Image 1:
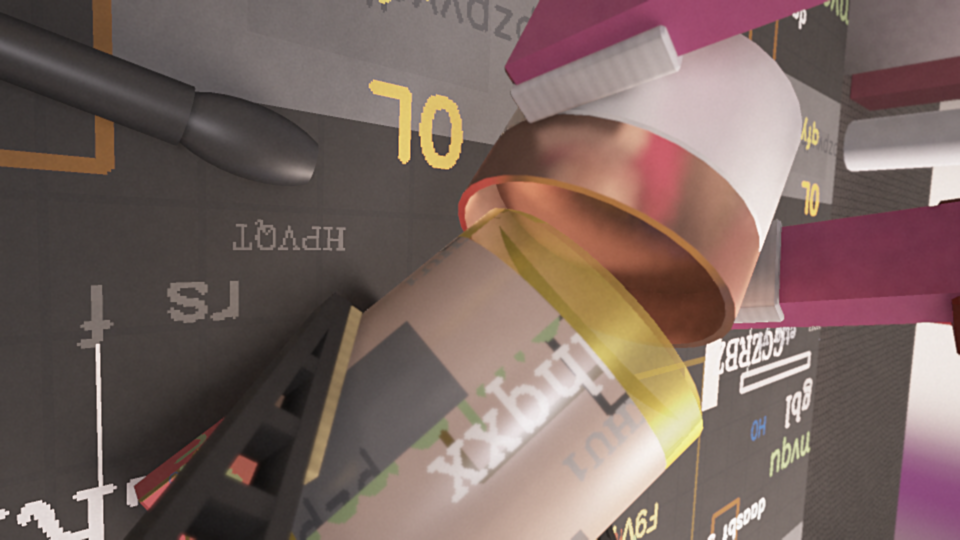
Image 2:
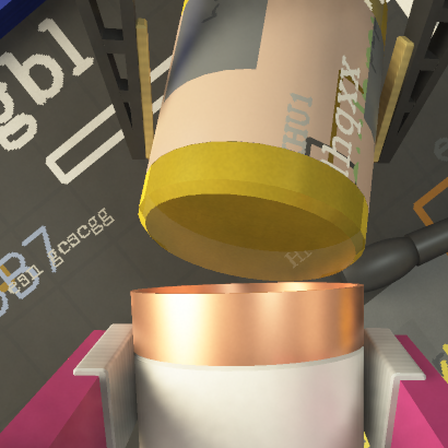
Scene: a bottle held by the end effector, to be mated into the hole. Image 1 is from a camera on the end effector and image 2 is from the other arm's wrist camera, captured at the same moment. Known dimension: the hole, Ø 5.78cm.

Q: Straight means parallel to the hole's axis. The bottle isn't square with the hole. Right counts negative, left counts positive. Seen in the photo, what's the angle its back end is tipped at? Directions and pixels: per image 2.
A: -10°

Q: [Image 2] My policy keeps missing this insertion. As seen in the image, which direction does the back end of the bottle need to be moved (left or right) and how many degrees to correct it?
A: Left, 10 degrees

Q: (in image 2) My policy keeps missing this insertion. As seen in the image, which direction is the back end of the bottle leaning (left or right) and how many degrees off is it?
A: Right, 10 degrees

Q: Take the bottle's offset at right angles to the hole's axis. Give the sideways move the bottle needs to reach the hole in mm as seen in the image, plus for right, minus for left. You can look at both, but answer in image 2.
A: -1 mm

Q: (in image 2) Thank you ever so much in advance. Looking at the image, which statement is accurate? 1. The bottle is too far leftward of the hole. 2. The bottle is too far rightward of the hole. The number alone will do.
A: 2

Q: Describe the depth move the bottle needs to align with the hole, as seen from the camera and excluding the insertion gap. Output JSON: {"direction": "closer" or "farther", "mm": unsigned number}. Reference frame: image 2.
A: {"direction": "farther", "mm": 7}

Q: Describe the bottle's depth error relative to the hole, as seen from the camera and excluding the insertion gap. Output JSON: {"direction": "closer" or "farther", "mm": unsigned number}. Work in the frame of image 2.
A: {"direction": "closer", "mm": 7}

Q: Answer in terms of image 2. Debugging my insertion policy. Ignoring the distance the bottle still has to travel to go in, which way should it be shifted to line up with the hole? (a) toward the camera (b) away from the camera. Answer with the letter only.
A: b

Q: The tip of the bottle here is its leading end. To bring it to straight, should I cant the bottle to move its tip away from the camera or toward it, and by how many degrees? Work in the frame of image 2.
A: Tip away from the camera, 19°

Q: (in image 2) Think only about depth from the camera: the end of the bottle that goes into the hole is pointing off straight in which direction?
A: Toward the camera
